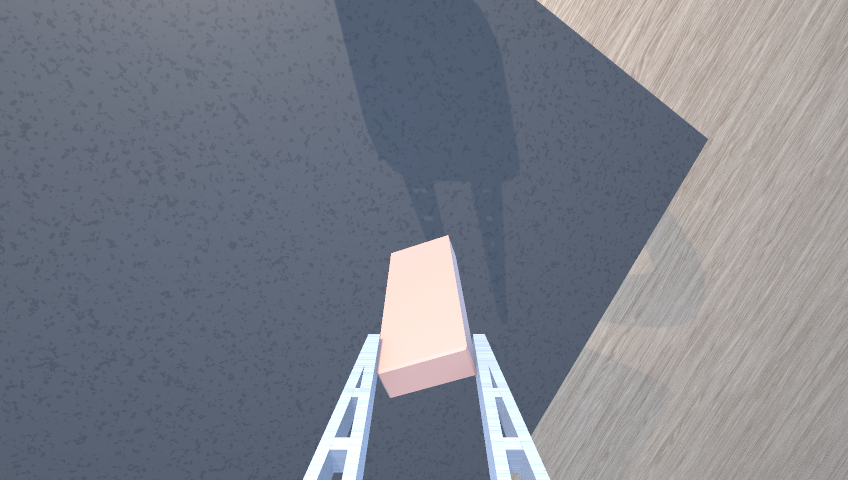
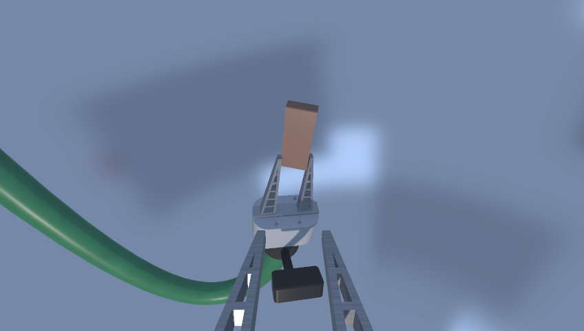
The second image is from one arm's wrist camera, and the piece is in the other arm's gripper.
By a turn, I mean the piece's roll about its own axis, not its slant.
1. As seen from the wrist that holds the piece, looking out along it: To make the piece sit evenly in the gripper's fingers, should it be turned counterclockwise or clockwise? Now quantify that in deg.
19 degrees clockwise
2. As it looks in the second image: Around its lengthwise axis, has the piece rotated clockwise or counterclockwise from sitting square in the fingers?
Clockwise
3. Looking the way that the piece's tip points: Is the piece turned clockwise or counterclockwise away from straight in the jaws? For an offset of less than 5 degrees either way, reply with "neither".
Counterclockwise
